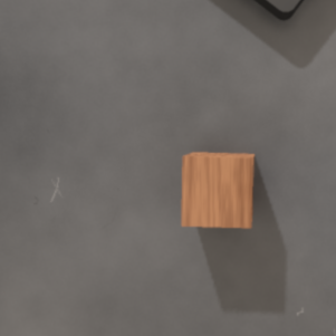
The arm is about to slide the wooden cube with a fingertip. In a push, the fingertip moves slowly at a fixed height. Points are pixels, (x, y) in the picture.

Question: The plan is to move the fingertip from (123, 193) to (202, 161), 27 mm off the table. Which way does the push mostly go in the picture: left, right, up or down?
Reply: right

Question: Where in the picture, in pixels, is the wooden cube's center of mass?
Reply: (220, 187)

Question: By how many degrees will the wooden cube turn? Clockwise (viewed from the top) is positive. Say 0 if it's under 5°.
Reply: 28
